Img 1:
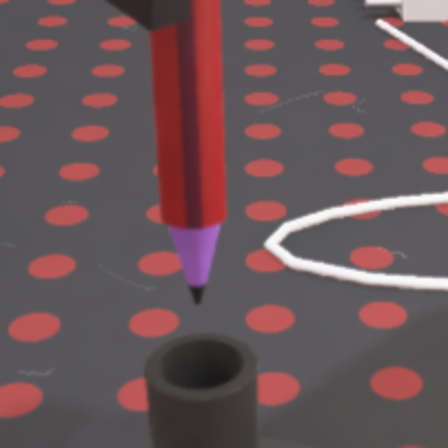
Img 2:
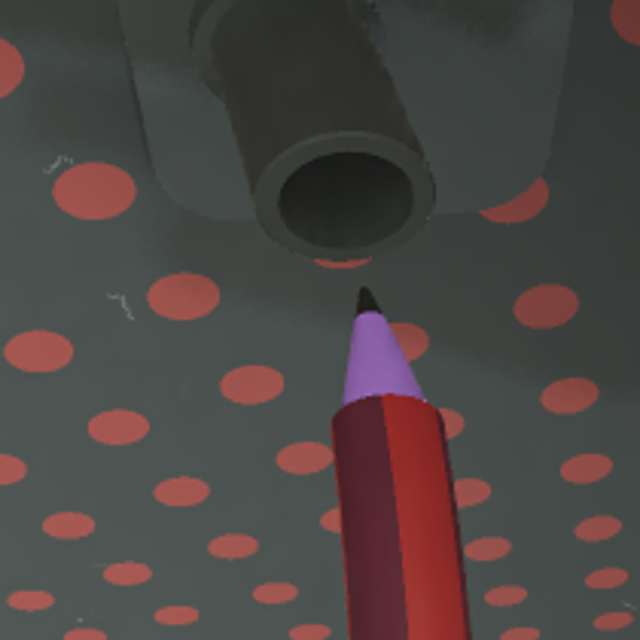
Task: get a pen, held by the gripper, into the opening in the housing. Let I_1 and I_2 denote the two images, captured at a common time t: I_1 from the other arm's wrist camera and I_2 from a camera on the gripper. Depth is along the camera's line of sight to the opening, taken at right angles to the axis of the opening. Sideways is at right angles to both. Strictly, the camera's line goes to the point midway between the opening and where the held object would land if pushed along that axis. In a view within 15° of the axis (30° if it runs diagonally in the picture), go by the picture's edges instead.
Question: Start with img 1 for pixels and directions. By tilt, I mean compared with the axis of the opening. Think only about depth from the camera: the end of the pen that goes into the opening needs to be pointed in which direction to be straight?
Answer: Away from the camera
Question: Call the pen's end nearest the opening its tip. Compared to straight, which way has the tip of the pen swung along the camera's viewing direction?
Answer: Toward the camera
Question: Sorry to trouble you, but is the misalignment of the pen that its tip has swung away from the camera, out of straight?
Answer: No
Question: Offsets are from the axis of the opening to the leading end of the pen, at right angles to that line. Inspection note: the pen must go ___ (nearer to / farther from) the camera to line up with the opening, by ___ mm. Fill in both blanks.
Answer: Nearer to, 0.9 mm
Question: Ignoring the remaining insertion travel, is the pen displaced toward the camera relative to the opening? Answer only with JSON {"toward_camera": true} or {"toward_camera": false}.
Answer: {"toward_camera": false}
